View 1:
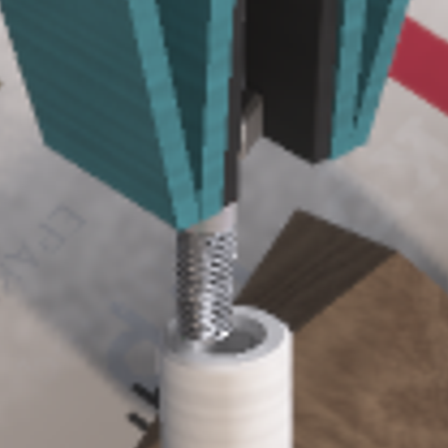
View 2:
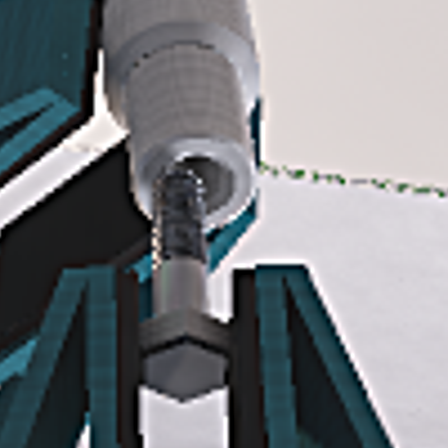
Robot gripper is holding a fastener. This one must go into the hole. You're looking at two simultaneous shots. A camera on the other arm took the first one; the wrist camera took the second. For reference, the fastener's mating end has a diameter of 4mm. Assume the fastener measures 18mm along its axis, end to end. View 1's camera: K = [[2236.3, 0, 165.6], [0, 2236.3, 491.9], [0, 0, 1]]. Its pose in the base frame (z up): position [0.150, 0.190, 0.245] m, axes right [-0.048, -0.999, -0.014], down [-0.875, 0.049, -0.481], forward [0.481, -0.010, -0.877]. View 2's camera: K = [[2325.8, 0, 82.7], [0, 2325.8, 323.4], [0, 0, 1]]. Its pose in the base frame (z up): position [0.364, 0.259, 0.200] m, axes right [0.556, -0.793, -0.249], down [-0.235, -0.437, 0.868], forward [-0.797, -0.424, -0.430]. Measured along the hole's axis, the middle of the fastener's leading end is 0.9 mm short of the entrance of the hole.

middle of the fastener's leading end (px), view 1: (203, 327)
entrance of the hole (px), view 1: (223, 334)
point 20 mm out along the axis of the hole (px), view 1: (217, 61)
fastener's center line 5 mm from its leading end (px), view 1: (204, 266)
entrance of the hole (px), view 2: (195, 185)
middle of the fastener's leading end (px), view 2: (177, 188)
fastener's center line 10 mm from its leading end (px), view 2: (181, 287)
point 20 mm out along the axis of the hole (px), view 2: (219, 365)
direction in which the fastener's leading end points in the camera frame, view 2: [0.00, -0.74, 0.67]
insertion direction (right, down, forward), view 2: [-0.05, -0.65, 0.76]
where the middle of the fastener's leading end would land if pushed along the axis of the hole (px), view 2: (176, 180)
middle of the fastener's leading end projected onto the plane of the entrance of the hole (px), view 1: (203, 338)
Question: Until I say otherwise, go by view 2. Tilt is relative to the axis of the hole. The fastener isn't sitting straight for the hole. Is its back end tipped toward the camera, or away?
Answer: Away
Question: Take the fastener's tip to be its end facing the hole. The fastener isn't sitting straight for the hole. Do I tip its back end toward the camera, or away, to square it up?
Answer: Toward
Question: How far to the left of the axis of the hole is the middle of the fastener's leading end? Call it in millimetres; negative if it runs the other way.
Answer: 1
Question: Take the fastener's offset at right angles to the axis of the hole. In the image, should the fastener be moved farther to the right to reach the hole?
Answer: Yes
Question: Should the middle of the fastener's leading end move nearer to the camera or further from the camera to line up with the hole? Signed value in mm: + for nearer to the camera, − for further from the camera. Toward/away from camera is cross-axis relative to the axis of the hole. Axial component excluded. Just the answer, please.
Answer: -1
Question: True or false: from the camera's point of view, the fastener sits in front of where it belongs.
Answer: True
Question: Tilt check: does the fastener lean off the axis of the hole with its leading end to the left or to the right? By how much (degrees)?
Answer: right, 3 deg
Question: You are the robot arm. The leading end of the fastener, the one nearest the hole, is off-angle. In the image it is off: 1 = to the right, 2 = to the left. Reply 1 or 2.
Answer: 1
